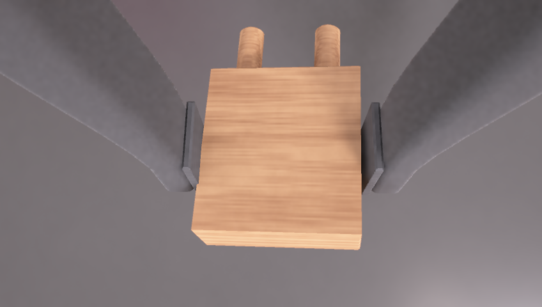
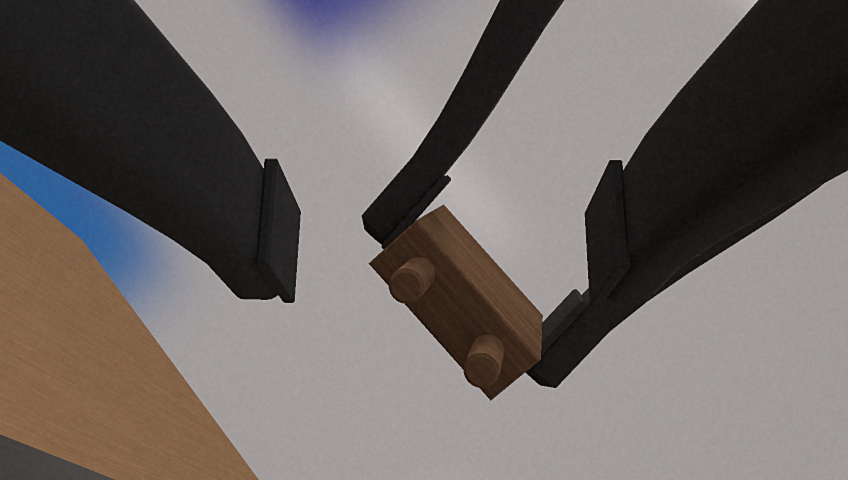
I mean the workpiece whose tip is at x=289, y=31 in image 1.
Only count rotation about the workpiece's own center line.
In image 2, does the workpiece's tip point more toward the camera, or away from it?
Toward
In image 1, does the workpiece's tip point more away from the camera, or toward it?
Away
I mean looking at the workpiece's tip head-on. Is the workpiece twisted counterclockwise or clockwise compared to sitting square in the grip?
Clockwise
